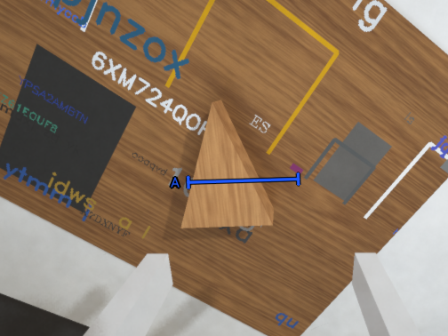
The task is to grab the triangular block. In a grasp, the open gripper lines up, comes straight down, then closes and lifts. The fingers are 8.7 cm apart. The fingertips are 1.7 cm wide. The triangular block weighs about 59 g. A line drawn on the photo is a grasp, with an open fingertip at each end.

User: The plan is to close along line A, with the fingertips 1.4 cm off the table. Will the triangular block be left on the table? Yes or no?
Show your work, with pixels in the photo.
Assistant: Open fingertips: (188, 182) and (298, 179)
Way in: clear.
The fingers overlap it by 1.6 cm from their tips.
Width at the pads: 5.4 cm
Once gripped, the pads press on it about 20° from head-on.
Weight: about 59 g
Center of mass: (226, 182), 0.1 cm horizontally from the middle of where it's gripped
The pads can hold that.
Answer: No
